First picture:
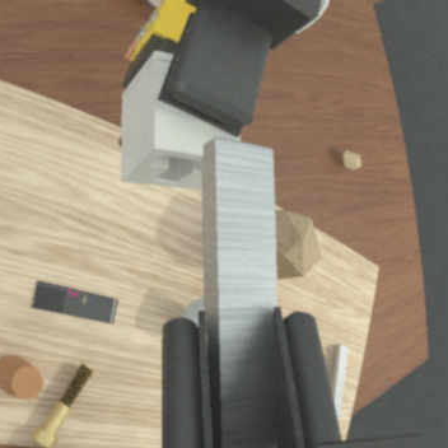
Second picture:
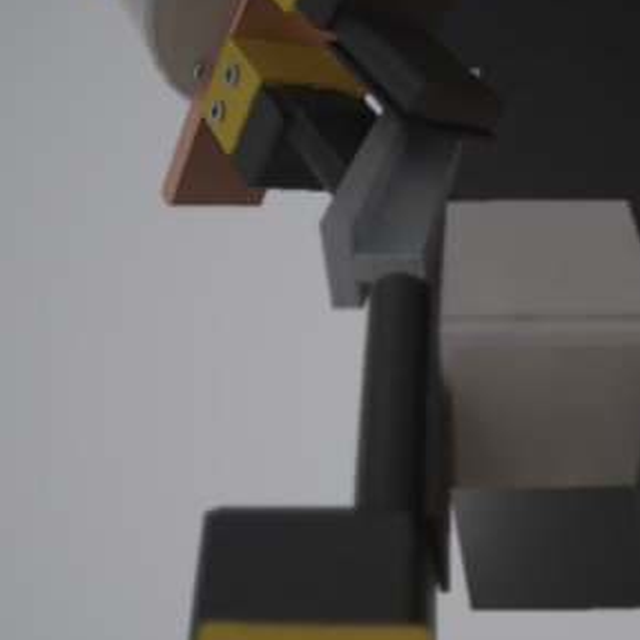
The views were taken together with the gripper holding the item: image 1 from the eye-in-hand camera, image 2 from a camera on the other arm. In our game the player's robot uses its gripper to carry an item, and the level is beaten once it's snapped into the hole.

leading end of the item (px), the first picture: (226, 150)
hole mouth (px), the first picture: (178, 171)
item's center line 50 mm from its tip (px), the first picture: (232, 425)
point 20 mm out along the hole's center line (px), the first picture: (181, 261)
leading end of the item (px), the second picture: (372, 269)
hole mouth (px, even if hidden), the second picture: (535, 275)
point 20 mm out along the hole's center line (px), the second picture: (526, 193)
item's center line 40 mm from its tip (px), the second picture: (424, 139)
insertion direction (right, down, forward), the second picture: [0.02, 0.66, -0.75]
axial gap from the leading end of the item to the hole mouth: 3 mm
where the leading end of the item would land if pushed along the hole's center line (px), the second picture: (370, 281)
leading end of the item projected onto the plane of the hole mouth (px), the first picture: (225, 138)
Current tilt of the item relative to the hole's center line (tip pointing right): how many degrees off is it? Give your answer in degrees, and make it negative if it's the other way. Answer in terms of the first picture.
1
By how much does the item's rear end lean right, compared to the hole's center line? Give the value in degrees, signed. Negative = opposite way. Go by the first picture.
-1
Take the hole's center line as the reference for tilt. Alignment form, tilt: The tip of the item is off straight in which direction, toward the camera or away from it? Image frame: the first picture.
The tip is off straight by 6° toward the camera.
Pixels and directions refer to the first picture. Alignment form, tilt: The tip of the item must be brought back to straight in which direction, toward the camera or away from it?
The tip must be brought back 6° away from the camera.
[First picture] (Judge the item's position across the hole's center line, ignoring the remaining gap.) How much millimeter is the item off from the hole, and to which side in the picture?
9 mm to the right
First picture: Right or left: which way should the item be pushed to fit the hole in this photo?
It should be pushed to the left.
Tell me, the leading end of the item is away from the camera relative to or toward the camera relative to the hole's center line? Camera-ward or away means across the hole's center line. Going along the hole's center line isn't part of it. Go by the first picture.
toward
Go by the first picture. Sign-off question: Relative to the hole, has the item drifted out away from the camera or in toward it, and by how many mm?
In toward the camera, 16 mm
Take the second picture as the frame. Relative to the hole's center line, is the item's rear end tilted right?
yes
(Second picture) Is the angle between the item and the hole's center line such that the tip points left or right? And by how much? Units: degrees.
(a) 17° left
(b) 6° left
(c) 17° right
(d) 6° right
b
